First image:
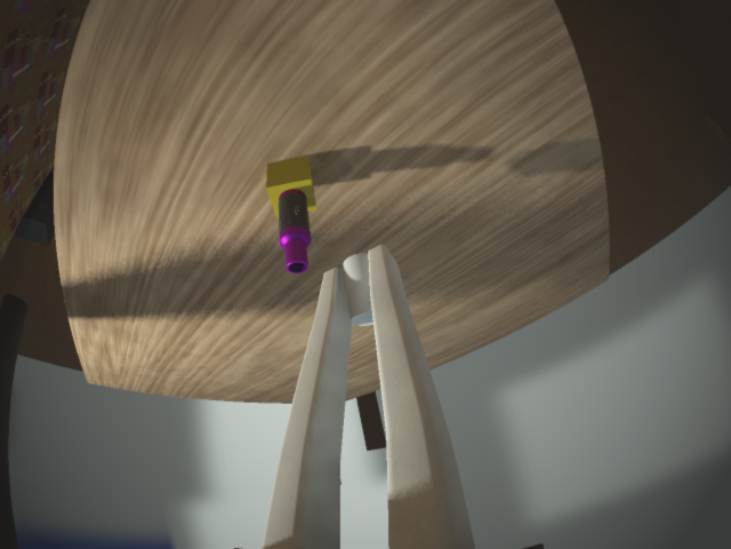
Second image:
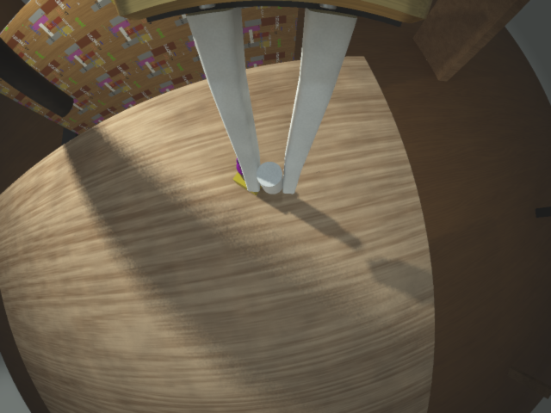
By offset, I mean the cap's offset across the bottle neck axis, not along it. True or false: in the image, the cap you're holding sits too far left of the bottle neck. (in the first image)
False

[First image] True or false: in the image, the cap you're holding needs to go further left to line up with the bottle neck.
True

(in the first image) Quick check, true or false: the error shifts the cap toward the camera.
False

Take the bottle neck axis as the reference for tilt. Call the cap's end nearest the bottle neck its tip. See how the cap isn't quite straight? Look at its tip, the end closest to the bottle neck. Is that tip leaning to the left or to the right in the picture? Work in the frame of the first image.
Right

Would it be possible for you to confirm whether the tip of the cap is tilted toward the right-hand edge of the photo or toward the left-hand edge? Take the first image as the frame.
It is tilted toward the right-hand edge.
